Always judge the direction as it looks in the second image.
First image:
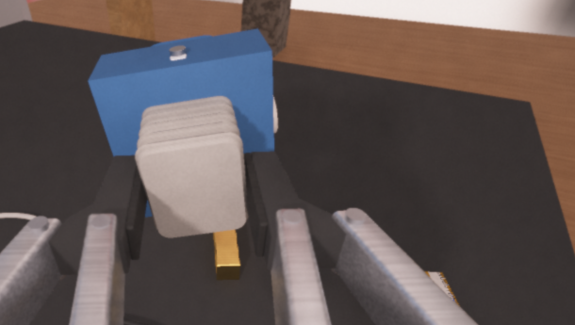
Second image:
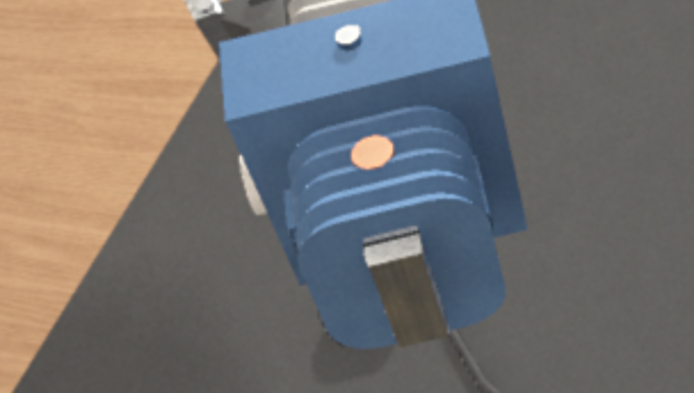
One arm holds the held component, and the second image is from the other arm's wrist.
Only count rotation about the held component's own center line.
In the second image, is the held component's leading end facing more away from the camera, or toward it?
toward

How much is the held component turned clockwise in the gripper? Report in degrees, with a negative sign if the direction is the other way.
7
